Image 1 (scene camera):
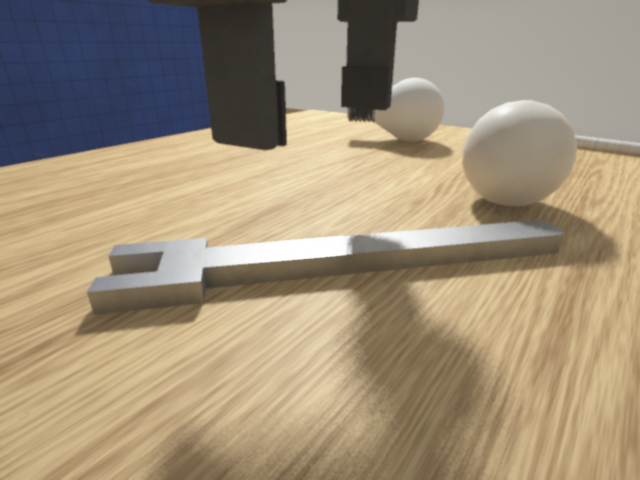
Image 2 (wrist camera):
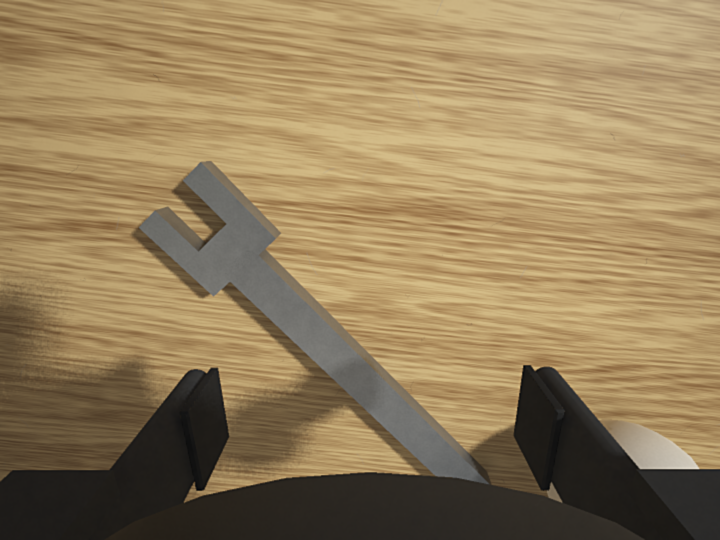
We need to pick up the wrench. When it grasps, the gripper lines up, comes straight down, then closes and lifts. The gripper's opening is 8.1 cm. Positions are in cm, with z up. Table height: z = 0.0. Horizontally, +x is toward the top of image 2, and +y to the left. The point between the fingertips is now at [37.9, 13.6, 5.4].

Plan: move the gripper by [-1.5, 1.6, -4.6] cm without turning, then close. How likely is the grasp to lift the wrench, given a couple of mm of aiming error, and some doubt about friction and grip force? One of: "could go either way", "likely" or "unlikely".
could go either way
